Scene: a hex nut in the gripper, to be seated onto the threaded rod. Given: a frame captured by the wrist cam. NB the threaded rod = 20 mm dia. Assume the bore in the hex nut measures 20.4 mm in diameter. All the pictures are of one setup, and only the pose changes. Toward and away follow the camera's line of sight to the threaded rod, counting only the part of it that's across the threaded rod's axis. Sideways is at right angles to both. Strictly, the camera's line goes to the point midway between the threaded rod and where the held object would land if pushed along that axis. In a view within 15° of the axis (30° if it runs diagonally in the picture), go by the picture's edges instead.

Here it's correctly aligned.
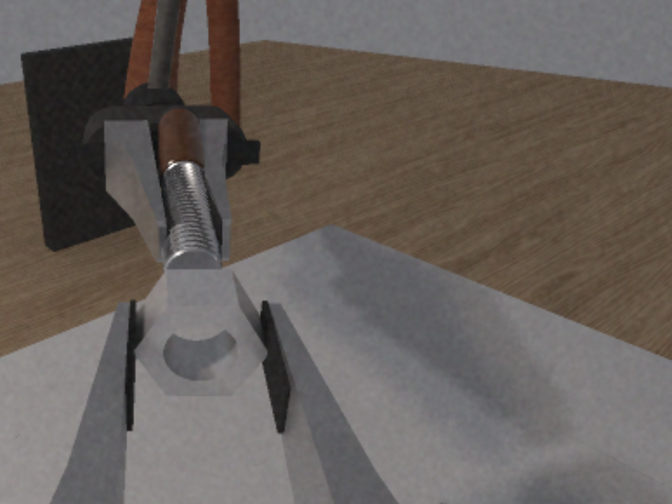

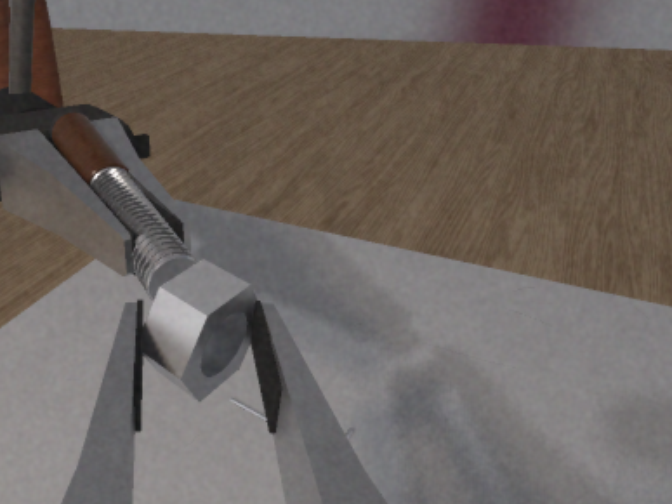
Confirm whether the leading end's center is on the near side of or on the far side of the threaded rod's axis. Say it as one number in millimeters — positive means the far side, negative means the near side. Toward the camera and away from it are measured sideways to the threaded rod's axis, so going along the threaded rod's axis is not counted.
-3.7
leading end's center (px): (179, 315)
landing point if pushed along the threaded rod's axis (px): (157, 282)

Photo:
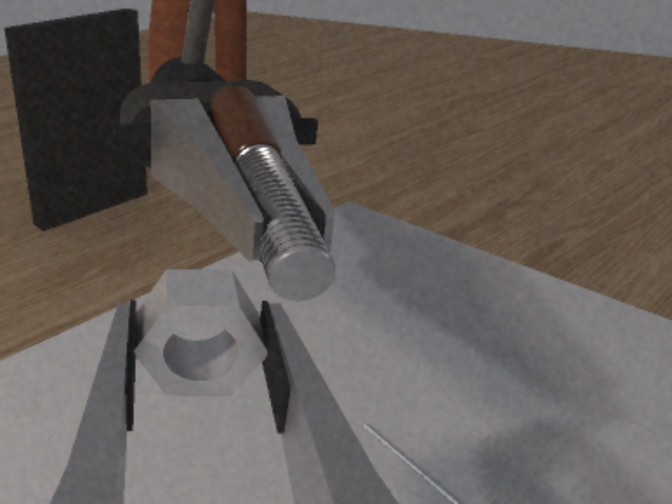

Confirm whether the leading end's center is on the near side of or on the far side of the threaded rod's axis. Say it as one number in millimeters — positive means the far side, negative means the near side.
+3.3
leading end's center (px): (197, 313)
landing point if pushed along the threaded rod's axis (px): (196, 311)

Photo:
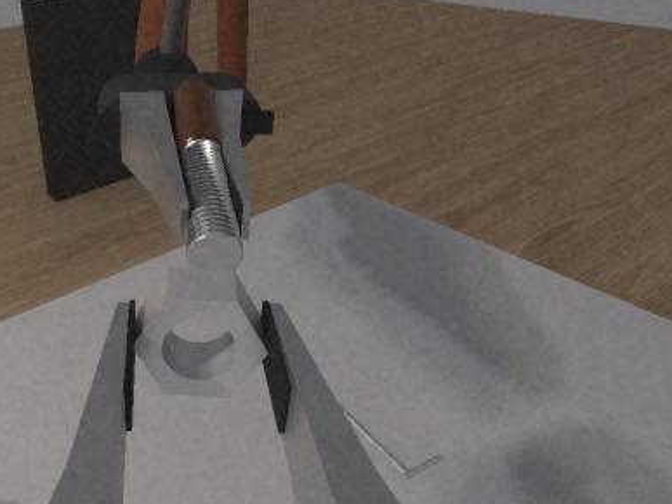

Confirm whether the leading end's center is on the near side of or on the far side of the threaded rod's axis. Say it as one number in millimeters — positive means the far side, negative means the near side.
-3.4
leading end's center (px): (198, 314)
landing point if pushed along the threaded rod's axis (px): (193, 250)

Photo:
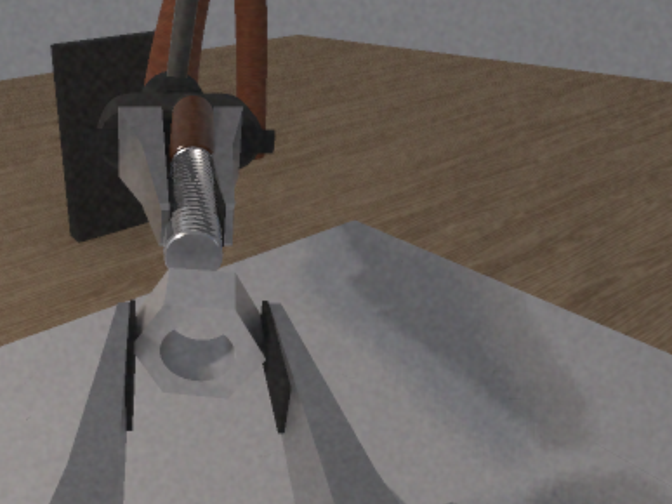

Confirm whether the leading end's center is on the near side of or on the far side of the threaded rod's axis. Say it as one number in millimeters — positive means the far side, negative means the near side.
+4.5
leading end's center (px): (200, 313)
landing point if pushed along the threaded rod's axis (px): (199, 269)

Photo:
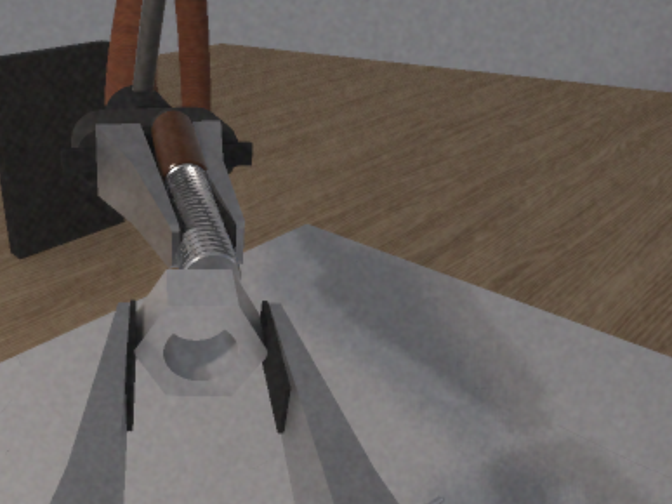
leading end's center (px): (197, 313)
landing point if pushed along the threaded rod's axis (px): (190, 283)

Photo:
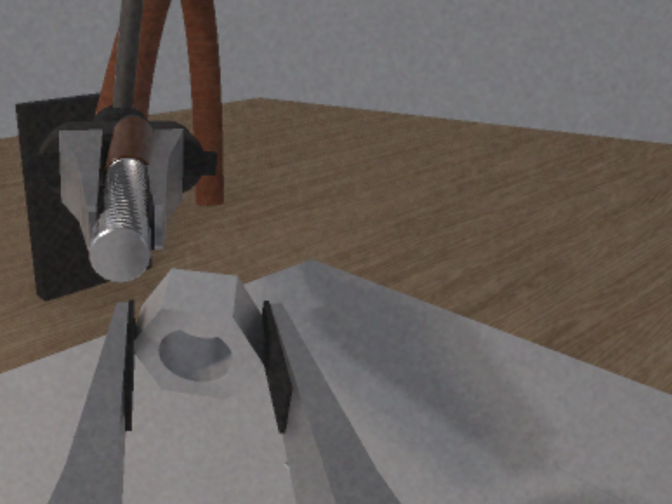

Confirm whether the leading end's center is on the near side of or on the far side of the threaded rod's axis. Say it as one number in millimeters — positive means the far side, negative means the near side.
+11.1
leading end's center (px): (202, 313)
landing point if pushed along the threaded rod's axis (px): (199, 286)

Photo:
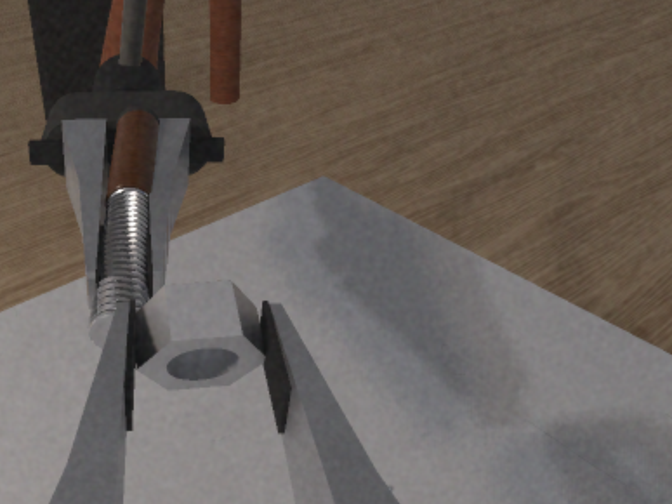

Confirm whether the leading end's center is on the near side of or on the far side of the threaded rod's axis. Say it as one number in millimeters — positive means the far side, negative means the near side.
-20.4
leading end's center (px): (194, 311)
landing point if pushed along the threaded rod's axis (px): (193, 294)
